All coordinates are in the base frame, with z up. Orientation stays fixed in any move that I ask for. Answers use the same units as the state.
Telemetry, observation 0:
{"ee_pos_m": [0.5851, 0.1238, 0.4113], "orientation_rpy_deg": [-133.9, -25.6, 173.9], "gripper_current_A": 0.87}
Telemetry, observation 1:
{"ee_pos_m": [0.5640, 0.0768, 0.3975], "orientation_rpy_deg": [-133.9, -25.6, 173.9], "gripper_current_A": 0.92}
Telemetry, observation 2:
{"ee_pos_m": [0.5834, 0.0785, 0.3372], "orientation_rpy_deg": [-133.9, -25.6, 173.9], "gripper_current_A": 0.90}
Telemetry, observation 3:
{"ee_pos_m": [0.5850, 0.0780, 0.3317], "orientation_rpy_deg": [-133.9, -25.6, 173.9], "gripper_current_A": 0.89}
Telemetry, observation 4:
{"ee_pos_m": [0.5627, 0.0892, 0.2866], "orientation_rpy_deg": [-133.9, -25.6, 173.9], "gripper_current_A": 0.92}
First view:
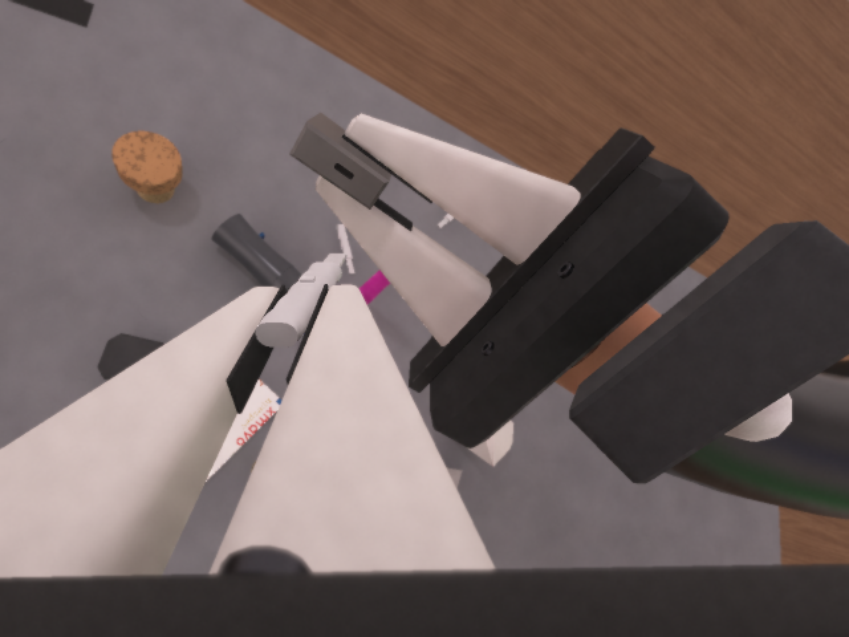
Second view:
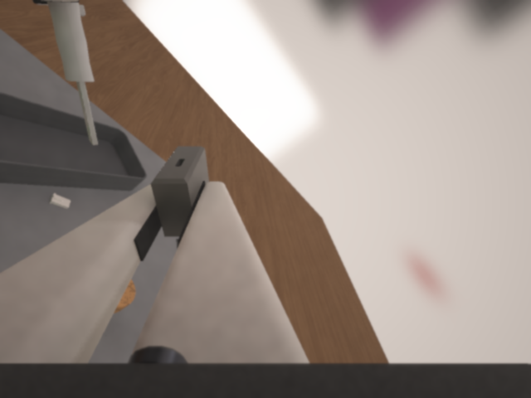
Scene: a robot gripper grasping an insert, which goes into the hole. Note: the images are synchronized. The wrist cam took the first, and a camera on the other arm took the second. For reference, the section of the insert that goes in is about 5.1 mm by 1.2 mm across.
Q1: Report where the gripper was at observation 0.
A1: [0.5851, 0.1238, 0.4113]
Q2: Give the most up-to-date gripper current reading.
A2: 0.92 A
